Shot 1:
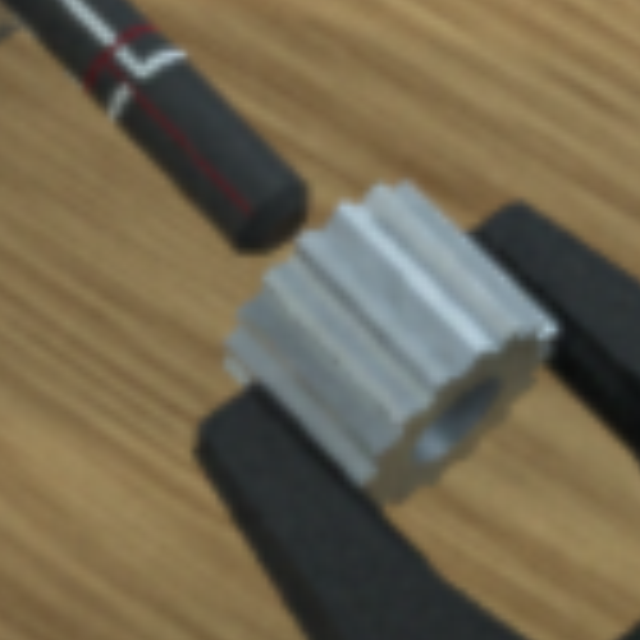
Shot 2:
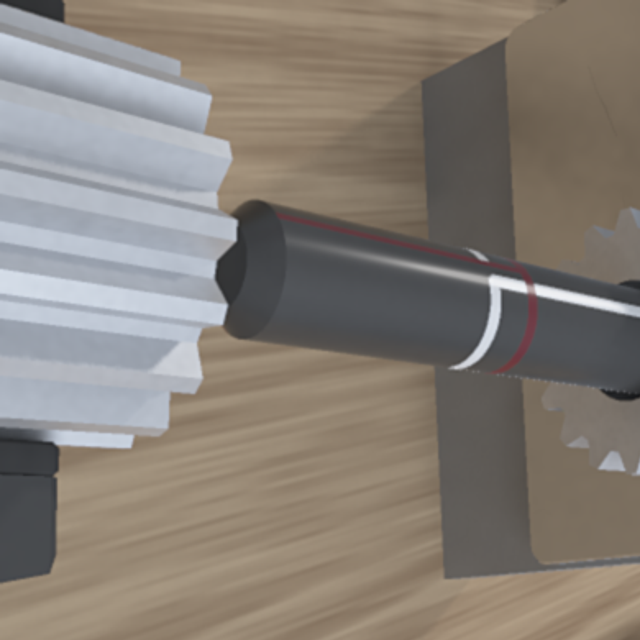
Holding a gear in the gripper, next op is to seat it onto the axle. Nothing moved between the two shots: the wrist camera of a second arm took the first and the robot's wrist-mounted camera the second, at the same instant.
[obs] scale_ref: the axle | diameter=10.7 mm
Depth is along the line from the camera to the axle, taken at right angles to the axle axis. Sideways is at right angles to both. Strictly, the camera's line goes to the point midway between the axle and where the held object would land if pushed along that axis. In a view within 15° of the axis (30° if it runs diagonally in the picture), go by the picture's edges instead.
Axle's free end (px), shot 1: (285, 231)
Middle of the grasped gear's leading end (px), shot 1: (322, 278)
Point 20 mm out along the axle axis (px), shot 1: (409, 361)
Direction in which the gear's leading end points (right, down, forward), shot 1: [-0.62, -0.66, 0.42]
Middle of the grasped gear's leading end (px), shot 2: (132, 254)
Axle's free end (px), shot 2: (223, 265)
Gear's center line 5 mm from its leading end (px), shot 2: (61, 241)
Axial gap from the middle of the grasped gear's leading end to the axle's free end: 6 mm
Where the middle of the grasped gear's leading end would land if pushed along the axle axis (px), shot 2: (213, 269)
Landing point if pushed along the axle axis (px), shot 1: (284, 238)
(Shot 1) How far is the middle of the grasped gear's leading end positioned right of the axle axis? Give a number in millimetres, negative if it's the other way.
-1
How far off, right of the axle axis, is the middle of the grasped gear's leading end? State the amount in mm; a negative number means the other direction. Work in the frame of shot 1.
-1
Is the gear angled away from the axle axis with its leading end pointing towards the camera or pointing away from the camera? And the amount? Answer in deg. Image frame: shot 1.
0 deg
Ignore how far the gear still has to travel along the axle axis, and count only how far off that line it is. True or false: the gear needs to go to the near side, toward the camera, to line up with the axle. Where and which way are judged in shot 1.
True
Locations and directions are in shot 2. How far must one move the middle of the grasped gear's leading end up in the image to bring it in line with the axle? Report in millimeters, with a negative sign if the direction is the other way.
0
